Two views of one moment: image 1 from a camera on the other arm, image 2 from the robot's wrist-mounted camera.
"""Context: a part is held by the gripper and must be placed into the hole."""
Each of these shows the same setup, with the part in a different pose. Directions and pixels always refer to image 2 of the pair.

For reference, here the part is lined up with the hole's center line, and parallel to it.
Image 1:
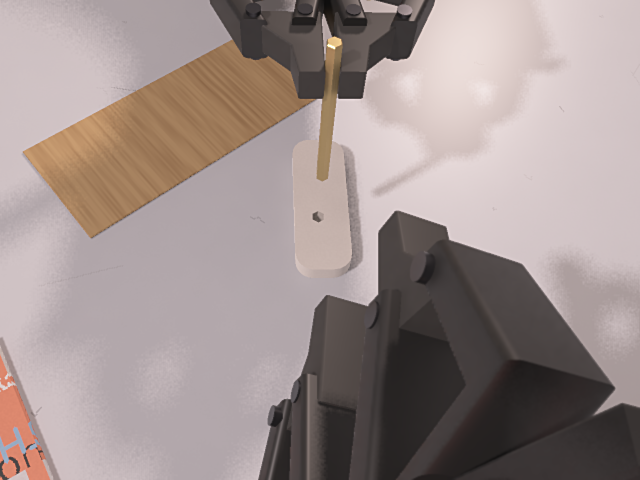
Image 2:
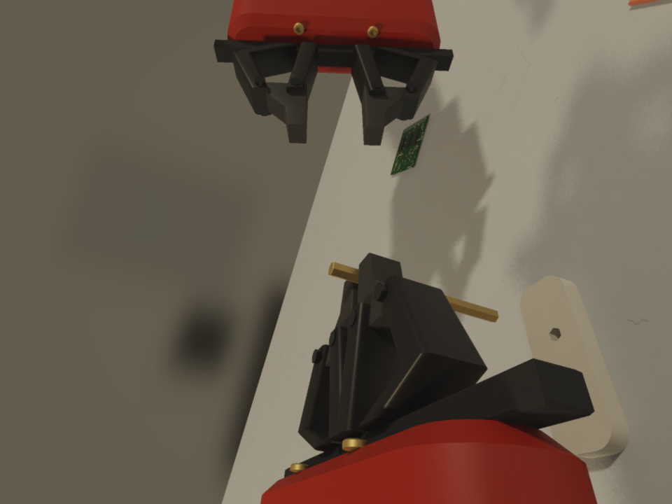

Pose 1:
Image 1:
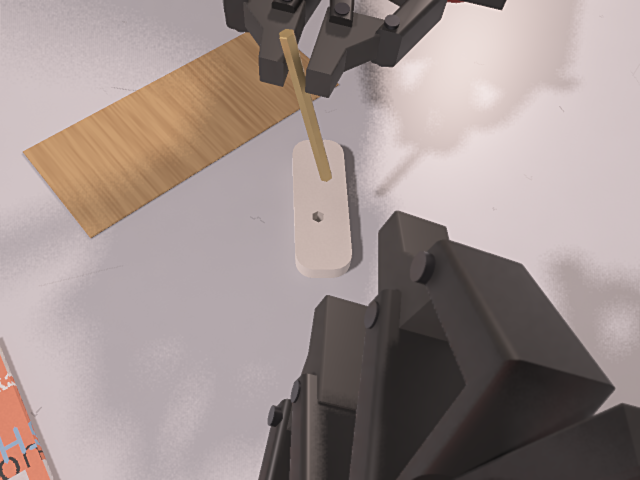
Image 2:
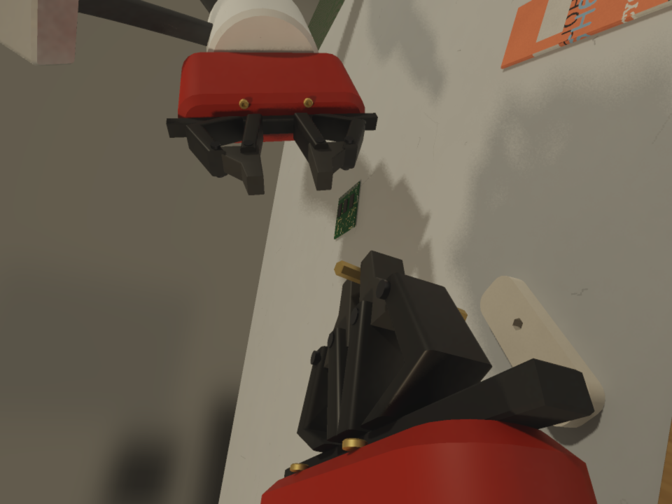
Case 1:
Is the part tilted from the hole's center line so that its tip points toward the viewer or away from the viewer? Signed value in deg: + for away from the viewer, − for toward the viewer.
13
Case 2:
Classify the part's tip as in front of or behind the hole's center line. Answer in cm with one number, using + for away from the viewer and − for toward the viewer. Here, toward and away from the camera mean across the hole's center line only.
0.11
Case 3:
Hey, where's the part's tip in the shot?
(462, 316)

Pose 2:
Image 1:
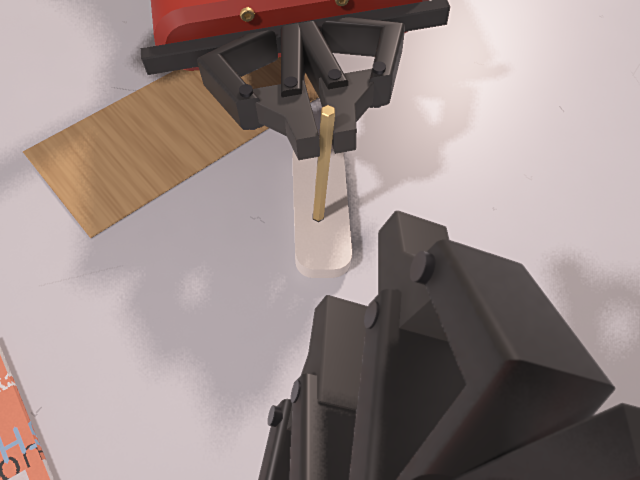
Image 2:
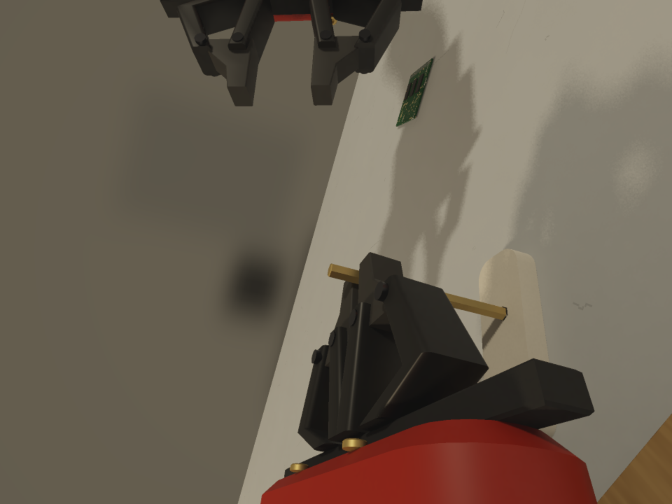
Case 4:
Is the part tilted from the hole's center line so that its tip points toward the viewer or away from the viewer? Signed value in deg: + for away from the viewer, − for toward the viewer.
0
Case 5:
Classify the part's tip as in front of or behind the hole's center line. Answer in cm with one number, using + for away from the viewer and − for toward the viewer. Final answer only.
0.00
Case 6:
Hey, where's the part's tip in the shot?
(502, 313)

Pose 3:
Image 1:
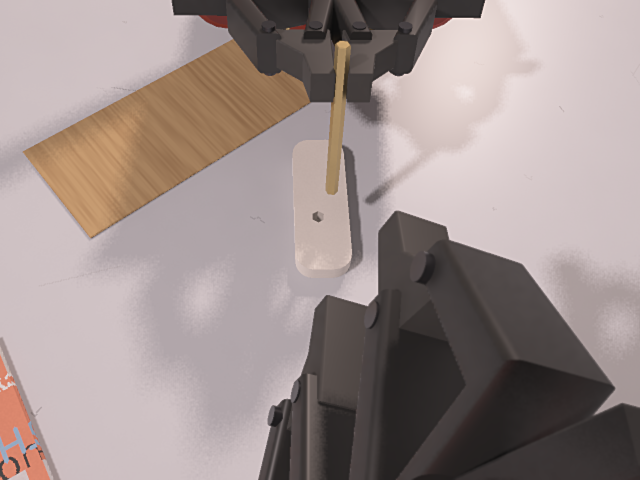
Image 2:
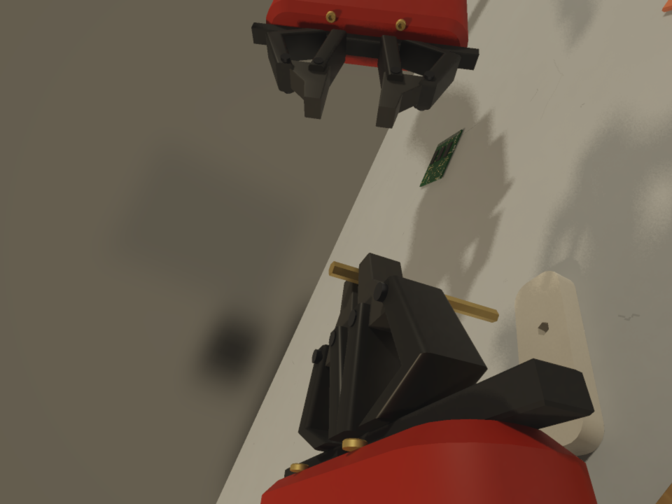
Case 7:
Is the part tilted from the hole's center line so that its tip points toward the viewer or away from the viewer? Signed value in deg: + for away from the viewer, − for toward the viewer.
7
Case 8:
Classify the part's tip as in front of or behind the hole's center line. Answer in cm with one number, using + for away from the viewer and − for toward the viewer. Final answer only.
0.25
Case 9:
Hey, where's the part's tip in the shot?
(494, 316)

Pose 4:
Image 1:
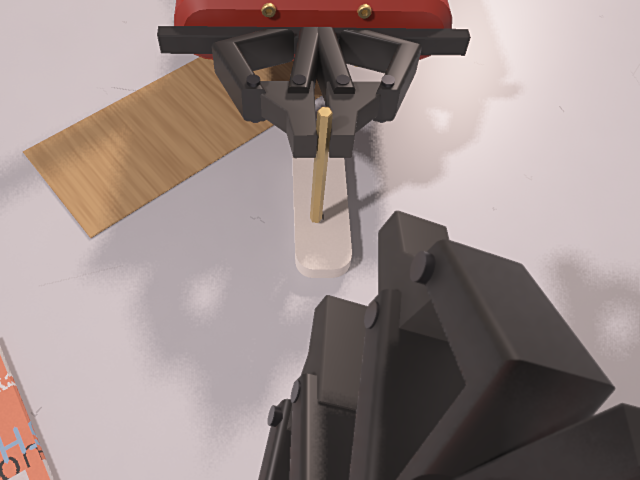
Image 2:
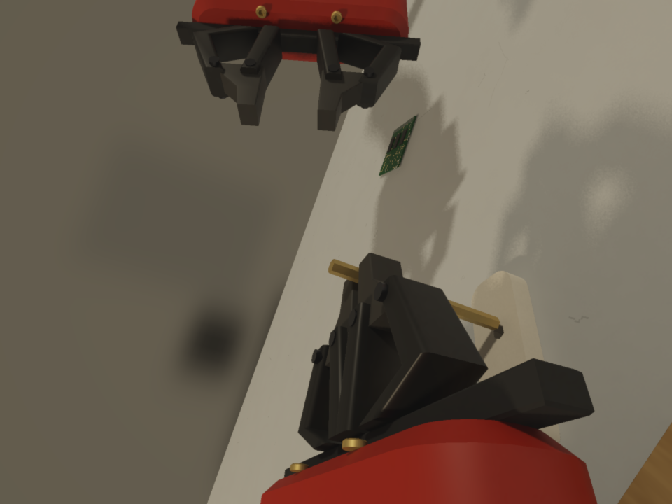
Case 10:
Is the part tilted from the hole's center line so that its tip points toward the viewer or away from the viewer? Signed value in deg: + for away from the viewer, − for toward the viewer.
0
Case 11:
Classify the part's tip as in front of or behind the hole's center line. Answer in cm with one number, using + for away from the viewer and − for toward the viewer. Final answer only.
0.03
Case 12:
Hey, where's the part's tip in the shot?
(495, 324)
